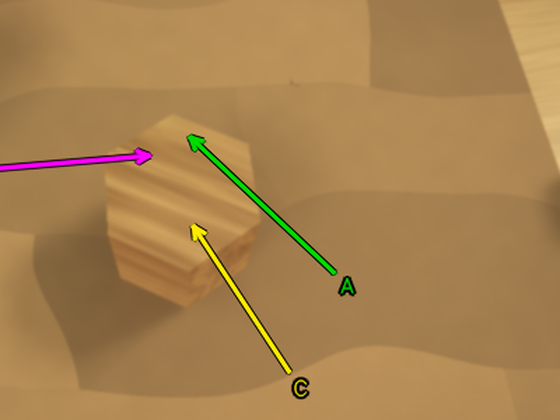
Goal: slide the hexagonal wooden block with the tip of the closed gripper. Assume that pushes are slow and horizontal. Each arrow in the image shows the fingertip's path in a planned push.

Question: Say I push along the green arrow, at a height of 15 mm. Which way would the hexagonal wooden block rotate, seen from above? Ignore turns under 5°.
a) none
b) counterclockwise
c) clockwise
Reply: b
